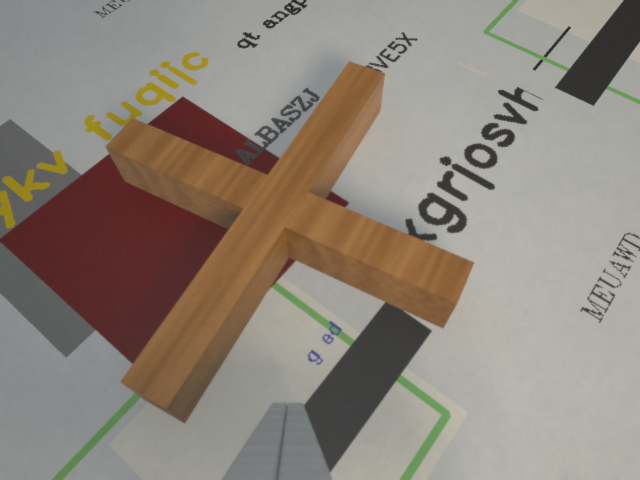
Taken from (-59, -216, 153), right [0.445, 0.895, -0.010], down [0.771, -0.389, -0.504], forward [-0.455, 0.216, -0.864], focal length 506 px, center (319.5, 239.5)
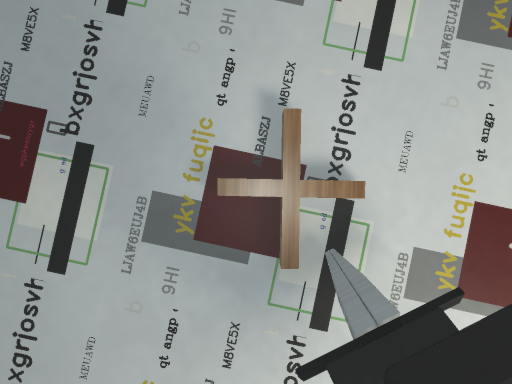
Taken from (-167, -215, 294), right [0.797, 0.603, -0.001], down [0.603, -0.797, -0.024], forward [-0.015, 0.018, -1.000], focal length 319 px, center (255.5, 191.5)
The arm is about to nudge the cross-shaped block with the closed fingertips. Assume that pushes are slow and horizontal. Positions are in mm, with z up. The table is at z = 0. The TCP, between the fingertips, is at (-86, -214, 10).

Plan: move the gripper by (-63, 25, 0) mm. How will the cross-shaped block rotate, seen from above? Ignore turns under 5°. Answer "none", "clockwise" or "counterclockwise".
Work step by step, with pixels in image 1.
The push goes from (288, 427) to (276, 216).
In image 1, it goes mostly up.
The center of mass is at (278, 217).
The push's line passes through the center of mass.
Pushing up, through the center of mass, slides it with almost no turn.
Answer: none

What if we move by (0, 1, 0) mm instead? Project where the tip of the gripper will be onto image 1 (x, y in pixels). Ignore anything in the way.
(292, 425)

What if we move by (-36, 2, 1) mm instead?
(245, 311)
